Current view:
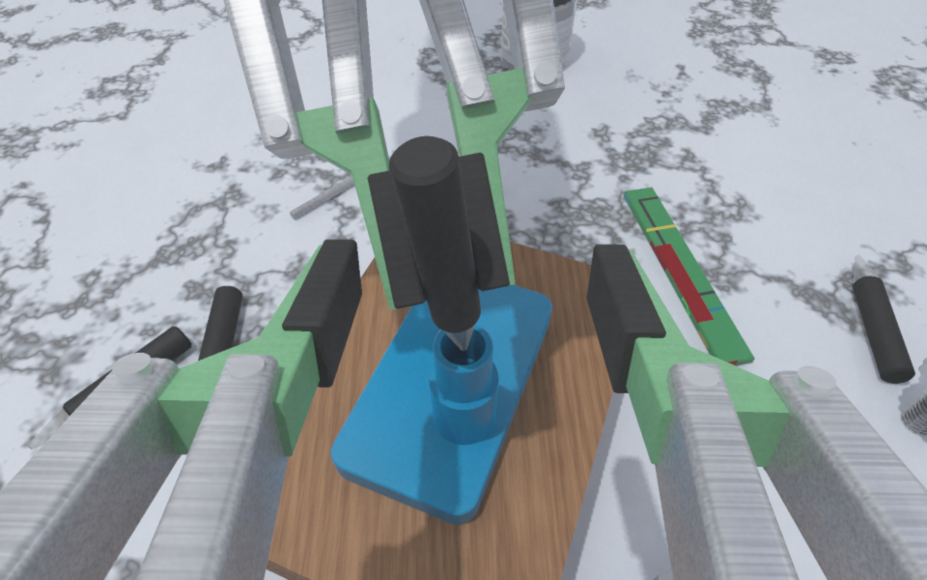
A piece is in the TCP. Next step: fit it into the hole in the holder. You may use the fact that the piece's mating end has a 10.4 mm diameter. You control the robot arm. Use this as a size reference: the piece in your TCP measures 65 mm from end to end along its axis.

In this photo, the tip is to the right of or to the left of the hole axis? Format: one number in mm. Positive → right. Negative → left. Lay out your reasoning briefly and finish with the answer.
Tip at (463, 347), hole at (462, 345)
Gap along the axis ≈ 1.9 mm
Pushed straight in, it lands at (463, 350)
Its miss has a component of 0.6 px right
Scale that way ≈ 3.84 px/mm
Offset = 0.6 / 3.84 = 0.2 mm
Answer: 0.2
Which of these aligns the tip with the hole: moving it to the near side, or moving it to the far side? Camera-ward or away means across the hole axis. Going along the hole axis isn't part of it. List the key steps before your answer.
Tip at (463, 347), hole at (462, 345)
Gap along the axis ≈ 1.9 mm
Pushed straight in, it lands at (463, 350)
Its miss has a component of 5.4 px to the near side
Scale that way ≈ 3.27 px/mm
Offset = 5.4 / 3.27 = 1.7 mm
Answer: far side
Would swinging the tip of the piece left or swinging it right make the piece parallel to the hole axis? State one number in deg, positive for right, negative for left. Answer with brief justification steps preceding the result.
Tip at (463, 347)
50 mm back along its center line: (435, 216)
If it were straight, that would be at (460, 204)
The difference has a component of 25.1 px left
At about 5.33 px/mm, that's 25.1 / 5.33 = 4.7 mm
Its tail end leans asin(4.7 / 50) = 5° that way, so its tip points right
Answer: -5
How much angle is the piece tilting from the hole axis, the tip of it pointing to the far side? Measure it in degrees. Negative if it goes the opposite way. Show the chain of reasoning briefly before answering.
If it were straight, the piece would be seen about 32° from end-on
It's seen about 30° from end-on
Its tail end leans 32 - 30 = 2° to the near side, so its tip points to the far side
Answer: 2
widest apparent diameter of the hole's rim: 46 px
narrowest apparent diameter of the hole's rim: 38 px
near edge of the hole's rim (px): (463, 365)
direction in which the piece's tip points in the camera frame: [0.09, 0.57, 0.82]
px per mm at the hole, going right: 3.8
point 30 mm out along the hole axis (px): (461, 272)
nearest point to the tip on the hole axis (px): (462, 341)
